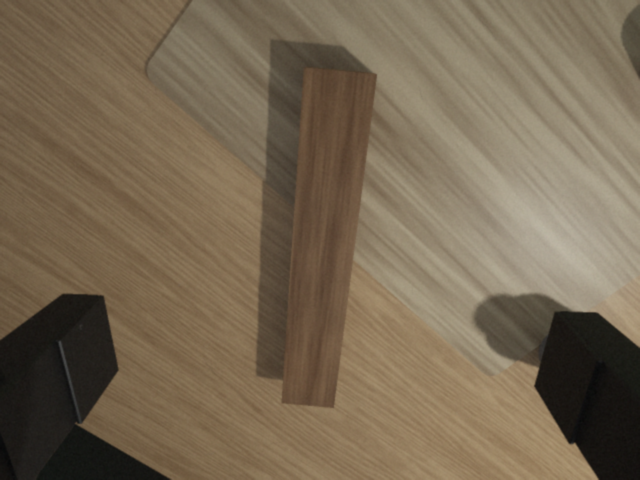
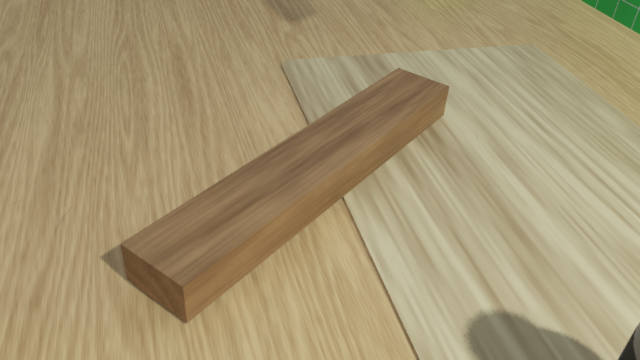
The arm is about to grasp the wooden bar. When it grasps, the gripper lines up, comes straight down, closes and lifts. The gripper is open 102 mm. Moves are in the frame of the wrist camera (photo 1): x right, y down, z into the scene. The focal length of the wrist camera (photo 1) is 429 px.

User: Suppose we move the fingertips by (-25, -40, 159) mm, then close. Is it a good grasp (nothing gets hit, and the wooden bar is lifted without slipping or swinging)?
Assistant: Yes

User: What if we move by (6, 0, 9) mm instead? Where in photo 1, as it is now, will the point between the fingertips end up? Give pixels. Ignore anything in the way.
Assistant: (350, 333)

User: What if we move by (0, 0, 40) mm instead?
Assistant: (325, 313)
